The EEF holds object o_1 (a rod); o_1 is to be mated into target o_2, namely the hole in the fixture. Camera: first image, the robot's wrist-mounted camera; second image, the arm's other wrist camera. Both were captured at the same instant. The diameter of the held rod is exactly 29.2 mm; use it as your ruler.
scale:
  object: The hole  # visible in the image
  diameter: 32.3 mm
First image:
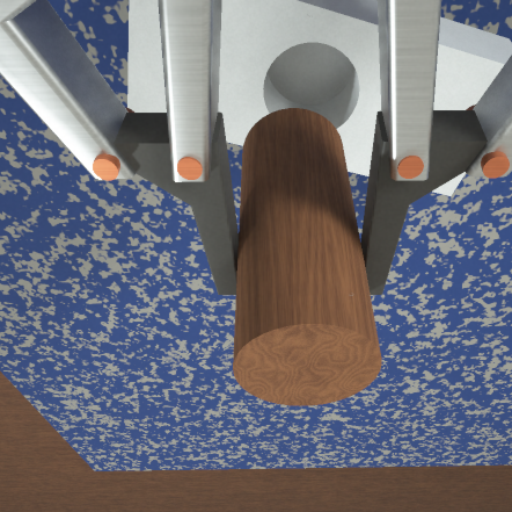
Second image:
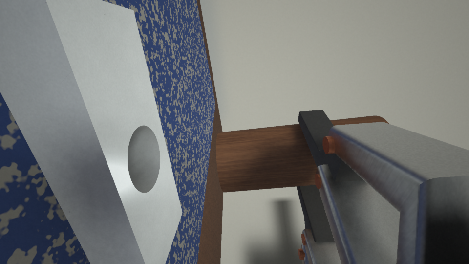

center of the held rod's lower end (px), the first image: (293,155)
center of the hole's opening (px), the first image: (311,92)
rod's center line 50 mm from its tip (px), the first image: (301,283)
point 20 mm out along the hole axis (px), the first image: (312,125)
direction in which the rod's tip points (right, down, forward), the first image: [-0.04, -0.77, 0.63]
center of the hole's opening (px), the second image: (146,158)
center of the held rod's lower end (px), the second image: (222,161)
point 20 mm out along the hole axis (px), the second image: (186,155)
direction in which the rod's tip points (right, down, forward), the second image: [-0.99, 0.11, 0.09]
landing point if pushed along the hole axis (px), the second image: (150,166)
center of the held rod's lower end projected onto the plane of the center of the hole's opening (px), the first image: (293,93)

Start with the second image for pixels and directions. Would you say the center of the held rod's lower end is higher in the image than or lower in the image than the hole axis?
lower

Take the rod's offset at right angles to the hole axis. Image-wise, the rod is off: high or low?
Low

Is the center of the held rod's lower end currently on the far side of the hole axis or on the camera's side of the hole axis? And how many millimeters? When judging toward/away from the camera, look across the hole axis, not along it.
far side, 4.2 mm

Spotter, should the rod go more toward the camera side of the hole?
Yes

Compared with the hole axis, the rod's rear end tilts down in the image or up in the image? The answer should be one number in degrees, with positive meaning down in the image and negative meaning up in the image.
-1.7

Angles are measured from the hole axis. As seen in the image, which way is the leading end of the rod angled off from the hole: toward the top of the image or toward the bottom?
bottom

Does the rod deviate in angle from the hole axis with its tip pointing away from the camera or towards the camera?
away

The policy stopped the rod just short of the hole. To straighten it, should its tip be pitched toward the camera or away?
Its tip should be pitched toward the camera.

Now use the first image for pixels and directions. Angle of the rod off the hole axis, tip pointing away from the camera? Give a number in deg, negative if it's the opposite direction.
0.1
